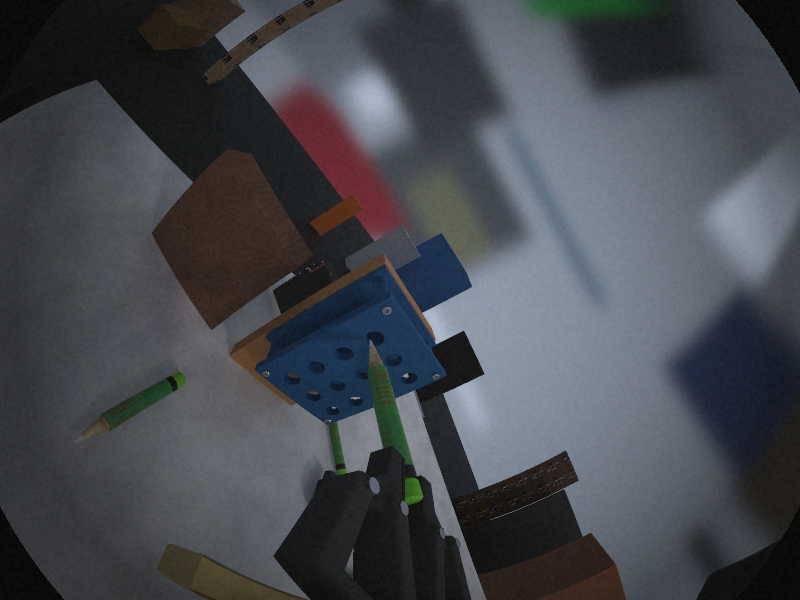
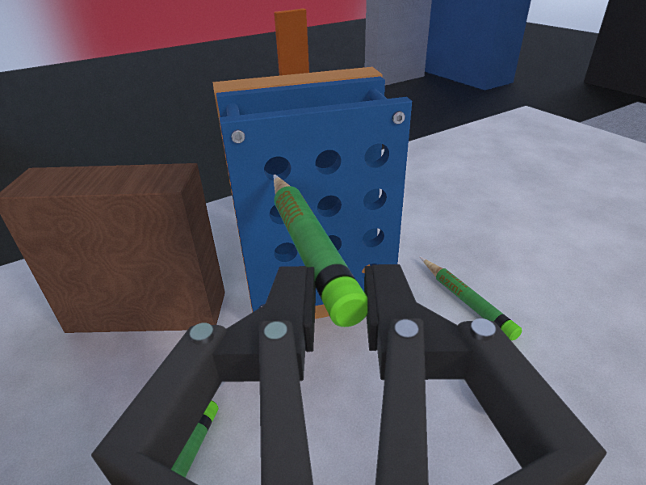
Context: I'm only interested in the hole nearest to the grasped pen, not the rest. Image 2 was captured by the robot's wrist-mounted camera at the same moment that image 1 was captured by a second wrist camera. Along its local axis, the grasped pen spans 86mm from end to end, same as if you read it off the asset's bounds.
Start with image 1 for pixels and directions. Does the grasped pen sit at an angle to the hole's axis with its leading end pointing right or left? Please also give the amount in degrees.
left, 6 degrees

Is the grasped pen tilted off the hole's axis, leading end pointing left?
yes

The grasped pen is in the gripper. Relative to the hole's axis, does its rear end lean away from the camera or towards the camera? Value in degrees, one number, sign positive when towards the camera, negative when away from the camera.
-1

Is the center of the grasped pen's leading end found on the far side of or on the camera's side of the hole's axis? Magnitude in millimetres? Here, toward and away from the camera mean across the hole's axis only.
camera's side, 0.5 mm

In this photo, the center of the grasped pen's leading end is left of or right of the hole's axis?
left

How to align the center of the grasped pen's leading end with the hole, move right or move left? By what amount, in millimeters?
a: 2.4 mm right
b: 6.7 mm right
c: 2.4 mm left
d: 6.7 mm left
a
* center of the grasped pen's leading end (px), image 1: [370, 340]
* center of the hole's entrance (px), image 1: [374, 338]
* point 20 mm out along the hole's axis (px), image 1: [377, 366]
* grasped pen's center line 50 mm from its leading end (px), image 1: [389, 420]
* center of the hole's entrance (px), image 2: [277, 169]
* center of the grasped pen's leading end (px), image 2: [274, 175]
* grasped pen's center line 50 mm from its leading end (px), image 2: [309, 237]
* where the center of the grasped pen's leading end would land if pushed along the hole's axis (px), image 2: [274, 173]
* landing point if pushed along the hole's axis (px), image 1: [370, 338]

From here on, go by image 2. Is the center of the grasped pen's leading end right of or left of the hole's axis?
left

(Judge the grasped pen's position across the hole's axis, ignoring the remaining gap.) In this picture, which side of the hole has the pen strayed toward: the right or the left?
It has strayed toward the left.
